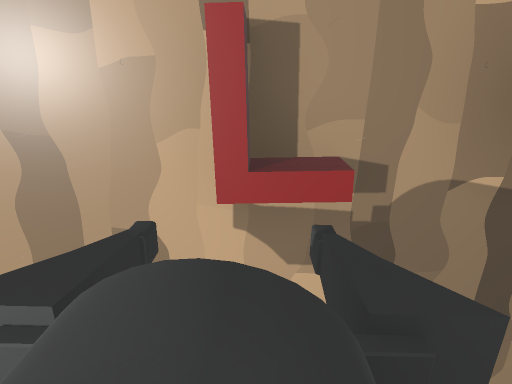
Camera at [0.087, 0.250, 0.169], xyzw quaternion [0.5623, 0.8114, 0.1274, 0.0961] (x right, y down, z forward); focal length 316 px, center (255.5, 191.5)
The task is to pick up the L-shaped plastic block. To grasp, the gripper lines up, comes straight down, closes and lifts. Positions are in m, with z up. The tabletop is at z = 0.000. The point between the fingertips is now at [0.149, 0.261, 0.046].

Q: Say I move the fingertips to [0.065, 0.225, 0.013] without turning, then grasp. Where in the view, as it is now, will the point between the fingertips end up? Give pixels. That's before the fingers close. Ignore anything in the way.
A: [225, 16]

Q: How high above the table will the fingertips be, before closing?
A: 0.013 m

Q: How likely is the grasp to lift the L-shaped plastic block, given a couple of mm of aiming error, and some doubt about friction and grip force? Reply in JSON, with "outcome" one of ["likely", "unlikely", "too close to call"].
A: {"outcome": "likely"}

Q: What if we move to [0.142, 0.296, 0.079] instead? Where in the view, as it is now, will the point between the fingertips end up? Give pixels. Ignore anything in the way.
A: [329, 298]

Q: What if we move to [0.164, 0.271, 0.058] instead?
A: [241, 289]

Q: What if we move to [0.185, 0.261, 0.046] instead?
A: [208, 304]

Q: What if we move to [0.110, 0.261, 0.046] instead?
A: [266, 155]

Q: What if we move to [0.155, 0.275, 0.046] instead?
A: [258, 259]

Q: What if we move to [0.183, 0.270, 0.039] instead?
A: [230, 295]

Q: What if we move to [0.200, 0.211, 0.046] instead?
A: [95, 296]
